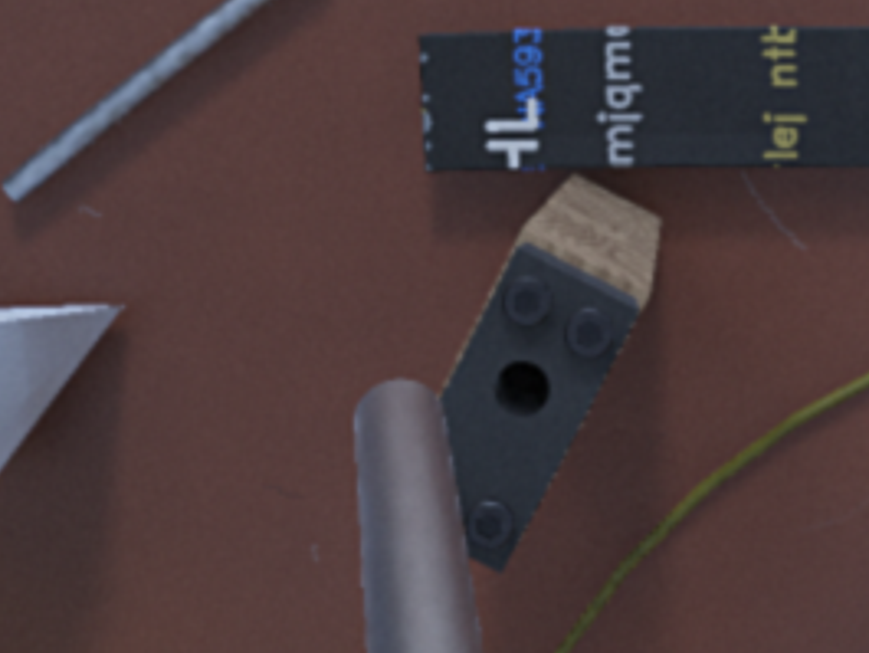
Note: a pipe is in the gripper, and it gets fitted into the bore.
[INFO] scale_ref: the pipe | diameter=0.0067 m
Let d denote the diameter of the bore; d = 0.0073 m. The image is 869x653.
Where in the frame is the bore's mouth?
(522, 388)

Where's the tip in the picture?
(399, 420)

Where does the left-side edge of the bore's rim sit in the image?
(494, 388)

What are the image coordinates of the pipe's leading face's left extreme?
(354, 423)

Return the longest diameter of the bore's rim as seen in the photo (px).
56 px

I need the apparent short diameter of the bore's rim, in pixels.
55 px

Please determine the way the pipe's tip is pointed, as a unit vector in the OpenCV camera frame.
[-0.04, -0.50, 0.86]

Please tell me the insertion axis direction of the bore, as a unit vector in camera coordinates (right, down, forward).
[0.16, -0.19, 0.97]

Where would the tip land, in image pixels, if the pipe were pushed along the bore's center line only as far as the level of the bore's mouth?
(489, 326)

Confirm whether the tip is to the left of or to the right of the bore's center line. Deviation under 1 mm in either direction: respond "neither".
Left

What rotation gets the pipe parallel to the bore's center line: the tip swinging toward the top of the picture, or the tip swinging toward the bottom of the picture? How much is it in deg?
Down, 19 degrees

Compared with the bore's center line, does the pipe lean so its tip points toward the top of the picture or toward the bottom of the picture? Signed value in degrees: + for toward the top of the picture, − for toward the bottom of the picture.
19

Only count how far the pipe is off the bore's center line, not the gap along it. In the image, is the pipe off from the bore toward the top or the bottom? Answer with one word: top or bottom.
top

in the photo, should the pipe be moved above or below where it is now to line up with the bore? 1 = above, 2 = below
2

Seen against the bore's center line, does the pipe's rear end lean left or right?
Right

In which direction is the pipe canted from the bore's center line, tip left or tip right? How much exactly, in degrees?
Left, 11 degrees

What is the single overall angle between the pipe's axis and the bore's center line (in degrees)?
22 degrees
